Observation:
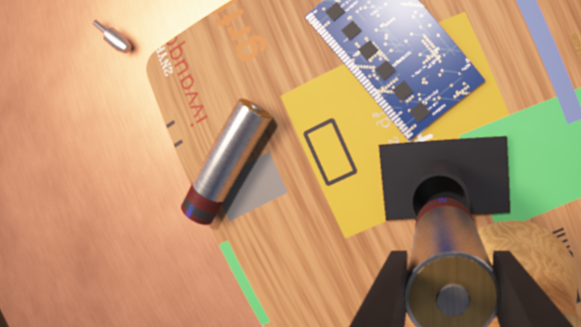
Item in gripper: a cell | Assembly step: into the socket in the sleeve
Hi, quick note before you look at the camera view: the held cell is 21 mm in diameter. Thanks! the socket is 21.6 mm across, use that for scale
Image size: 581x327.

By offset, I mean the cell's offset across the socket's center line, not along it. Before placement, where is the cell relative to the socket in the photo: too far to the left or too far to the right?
It's too far to the right.
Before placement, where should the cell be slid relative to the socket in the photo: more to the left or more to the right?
It should be slid more to the left.
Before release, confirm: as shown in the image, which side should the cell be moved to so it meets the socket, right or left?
Left
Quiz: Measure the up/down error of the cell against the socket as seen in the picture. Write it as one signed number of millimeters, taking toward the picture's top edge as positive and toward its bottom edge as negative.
-5.5 mm
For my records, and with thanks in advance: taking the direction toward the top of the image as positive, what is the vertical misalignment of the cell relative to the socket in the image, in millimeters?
-5.5 mm
